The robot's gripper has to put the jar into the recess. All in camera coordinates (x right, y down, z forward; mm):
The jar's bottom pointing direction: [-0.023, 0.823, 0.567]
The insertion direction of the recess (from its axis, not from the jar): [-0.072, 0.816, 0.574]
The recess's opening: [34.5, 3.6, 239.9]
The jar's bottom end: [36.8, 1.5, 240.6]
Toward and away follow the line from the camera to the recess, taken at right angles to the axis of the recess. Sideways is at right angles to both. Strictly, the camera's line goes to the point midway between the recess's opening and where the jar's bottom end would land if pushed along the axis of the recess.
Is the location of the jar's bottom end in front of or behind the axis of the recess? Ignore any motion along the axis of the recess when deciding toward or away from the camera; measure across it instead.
Behind
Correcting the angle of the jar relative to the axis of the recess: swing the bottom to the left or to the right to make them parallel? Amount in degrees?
2.9° left
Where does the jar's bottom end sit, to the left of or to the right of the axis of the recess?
Right
